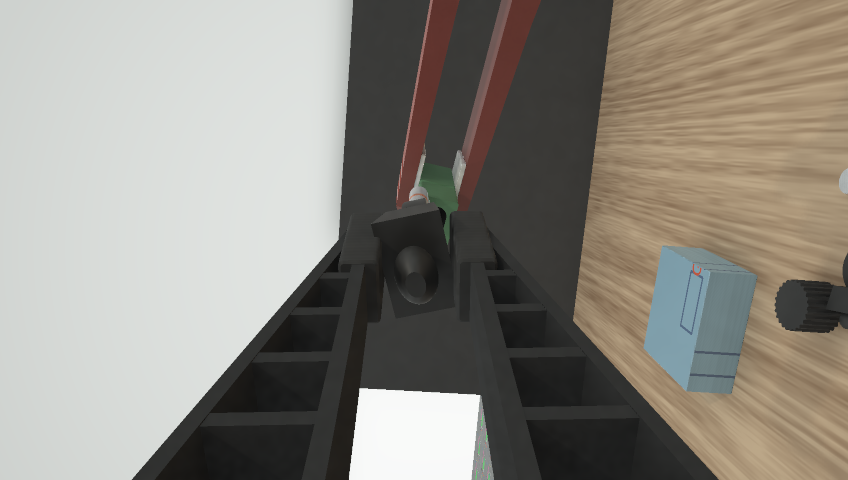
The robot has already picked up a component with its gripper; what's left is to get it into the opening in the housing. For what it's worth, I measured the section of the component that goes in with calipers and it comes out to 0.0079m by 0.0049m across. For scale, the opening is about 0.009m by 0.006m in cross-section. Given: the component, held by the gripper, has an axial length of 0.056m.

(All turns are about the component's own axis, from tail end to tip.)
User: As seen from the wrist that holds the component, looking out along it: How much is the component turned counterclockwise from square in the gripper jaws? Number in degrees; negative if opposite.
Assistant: 12
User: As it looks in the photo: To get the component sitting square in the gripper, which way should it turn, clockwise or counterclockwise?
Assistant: clockwise
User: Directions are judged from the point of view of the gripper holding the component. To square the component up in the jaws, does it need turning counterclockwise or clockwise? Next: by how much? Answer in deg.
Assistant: clockwise, 12 deg
